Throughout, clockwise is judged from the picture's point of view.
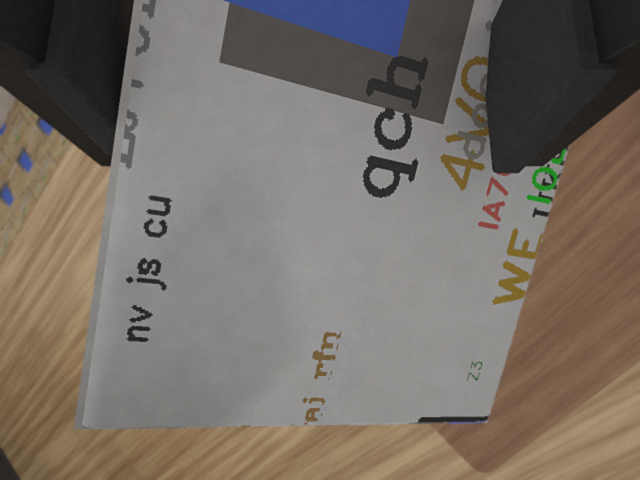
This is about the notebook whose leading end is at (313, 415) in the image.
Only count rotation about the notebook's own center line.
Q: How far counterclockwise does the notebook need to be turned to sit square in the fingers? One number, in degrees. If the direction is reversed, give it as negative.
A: -21
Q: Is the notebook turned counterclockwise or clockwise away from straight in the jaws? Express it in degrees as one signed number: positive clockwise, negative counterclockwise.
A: -21
